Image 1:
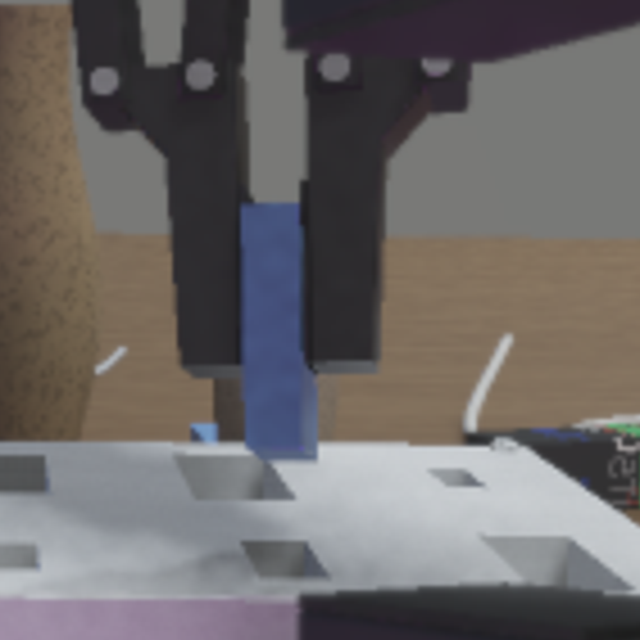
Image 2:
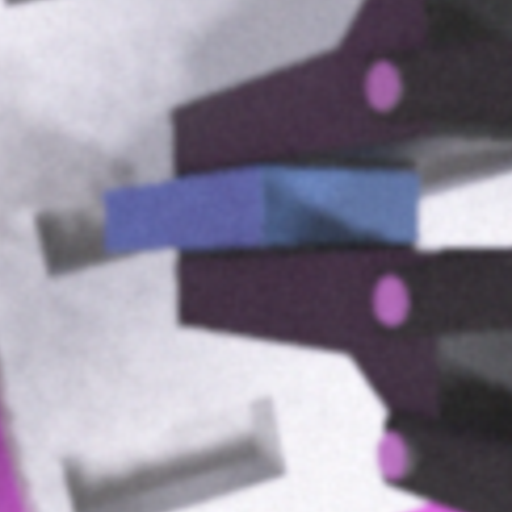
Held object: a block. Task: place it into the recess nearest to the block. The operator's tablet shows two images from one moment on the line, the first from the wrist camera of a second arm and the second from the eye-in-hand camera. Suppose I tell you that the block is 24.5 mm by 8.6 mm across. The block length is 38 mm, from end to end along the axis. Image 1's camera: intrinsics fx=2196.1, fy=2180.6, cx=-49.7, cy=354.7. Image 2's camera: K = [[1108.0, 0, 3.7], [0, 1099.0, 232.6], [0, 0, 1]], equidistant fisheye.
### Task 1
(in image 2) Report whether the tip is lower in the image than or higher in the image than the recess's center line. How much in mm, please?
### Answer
higher, 1.6 mm

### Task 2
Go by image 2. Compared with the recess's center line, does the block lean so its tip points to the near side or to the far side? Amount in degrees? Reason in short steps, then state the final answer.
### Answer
Tip at (178, 221)
30 mm back along its center line: (306, 209)
If it were straight, that would be at (252, 227)
The difference has a component of 55.7 px to the far side
At about 7.62 px/mm, that's 55.7 / 7.62 = 7.3 mm
Its back end leans asin(7.3 / 30) = 14° that way, so its tip points to the near side
Answer: near side, 14°

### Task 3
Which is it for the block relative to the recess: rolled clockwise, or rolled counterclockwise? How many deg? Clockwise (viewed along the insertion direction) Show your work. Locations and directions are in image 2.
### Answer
Across its tip, its midline runs from (177, 191) to (178, 250)
Matched to the recess, that would run from (171, 192) to (184, 249)
So it's rolled about 14° clockwise
Answer: clockwise, 14°

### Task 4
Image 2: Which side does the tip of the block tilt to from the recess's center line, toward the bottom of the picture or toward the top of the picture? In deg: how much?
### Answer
down, 6°

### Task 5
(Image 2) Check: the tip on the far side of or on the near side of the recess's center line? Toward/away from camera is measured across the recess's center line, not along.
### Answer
far side

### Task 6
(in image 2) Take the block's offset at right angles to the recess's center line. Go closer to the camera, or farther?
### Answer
Closer.
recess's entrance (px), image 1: (283, 558)
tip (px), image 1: (282, 455)
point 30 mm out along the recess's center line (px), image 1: (288, 366)
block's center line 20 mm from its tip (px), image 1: (280, 328)
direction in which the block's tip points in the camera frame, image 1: [0.00, 0.99, -0.13]
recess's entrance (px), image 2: (120, 225)
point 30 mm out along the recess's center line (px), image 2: (176, 232)
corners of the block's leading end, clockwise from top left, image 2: (102, 190), (245, 192), (247, 249), (104, 251)
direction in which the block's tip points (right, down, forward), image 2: [-0.39, 0.04, 0.92]
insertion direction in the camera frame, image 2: [-0.14, -0.04, 0.99]
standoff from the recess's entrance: 15.3 mm
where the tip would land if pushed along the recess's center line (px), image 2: (149, 218)
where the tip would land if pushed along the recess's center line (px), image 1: (279, 551)

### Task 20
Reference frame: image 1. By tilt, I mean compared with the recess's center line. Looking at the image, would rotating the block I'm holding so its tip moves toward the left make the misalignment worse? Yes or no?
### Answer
No

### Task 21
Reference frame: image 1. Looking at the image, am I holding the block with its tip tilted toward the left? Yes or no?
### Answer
No
